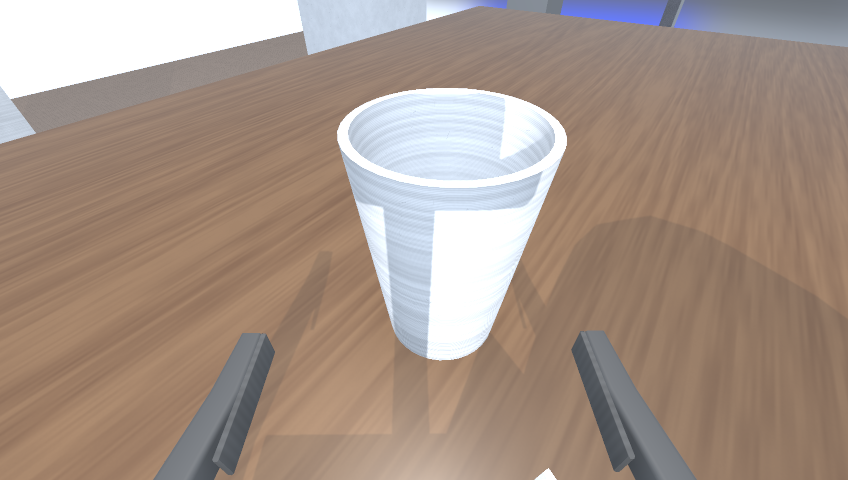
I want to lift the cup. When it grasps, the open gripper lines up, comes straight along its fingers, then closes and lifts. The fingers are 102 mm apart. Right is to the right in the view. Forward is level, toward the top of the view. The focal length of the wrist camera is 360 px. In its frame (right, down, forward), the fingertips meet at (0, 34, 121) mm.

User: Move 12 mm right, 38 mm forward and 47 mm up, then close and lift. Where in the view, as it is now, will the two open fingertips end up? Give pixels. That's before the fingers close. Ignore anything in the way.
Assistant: (302, 160) and (612, 158)

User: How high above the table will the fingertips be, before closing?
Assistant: 97 mm

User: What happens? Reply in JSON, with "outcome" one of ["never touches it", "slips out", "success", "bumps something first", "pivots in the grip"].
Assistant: {"outcome": "success"}

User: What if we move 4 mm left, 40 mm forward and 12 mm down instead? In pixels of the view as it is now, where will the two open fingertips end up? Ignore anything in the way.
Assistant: (299, 278) and (531, 276)
